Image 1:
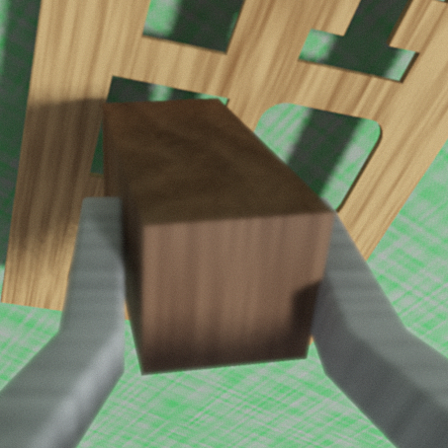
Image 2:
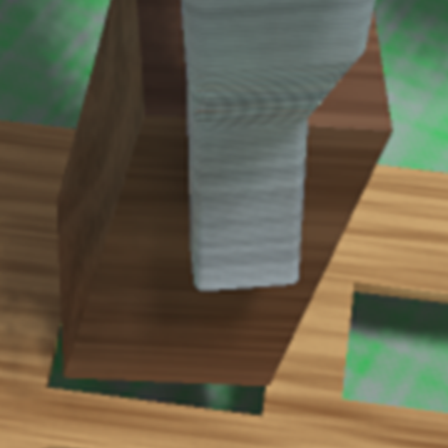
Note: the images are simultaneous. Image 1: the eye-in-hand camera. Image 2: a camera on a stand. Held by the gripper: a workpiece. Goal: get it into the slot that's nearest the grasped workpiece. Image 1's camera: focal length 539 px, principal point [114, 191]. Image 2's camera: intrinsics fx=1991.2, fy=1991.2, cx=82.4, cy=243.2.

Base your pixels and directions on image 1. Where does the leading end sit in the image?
[159, 155]

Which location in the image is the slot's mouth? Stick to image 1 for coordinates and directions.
[156, 139]

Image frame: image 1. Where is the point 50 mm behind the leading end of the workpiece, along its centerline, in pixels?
[225, 284]

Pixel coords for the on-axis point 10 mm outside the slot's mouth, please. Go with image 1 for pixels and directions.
[159, 161]

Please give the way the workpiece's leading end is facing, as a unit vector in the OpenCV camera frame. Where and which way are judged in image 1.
[-0.12, -0.44, 0.89]

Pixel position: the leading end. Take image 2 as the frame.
[160, 293]

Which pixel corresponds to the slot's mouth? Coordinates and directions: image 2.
[168, 316]

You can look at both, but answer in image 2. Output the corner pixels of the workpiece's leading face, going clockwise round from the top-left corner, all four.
[56, 203], [251, 214], [269, 386], [63, 377]

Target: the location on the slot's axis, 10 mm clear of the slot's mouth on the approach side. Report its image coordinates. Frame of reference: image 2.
[170, 267]

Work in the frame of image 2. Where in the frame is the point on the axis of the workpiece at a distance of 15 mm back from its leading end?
[184, 227]

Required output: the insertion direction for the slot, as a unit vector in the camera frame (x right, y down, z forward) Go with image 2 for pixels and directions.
[0.01, 0.64, 0.77]

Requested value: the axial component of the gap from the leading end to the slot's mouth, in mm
5.3 mm

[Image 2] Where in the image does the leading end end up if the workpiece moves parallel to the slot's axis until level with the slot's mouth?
[159, 318]

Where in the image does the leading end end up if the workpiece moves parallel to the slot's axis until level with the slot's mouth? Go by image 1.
[157, 143]

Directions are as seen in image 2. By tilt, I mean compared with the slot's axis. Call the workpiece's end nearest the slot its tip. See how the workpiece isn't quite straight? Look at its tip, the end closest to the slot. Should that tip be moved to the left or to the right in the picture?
Right

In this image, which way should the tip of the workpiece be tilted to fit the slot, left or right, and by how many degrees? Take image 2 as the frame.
Right, 10 degrees

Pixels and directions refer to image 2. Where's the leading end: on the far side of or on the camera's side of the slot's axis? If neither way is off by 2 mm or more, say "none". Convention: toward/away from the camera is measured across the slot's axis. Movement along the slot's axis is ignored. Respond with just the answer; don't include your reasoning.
none

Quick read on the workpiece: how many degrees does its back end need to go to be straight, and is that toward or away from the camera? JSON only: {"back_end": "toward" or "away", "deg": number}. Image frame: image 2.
{"back_end": "away", "deg": 5}

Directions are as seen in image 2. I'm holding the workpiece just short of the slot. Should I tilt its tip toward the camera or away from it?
Toward the camera.

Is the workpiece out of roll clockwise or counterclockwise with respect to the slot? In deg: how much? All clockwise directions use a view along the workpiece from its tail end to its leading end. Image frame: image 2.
counterclockwise, 12°

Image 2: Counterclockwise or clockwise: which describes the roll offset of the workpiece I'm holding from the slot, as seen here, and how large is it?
Counterclockwise, 12°.

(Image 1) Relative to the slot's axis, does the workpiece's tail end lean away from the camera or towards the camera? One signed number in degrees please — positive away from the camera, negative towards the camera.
-8
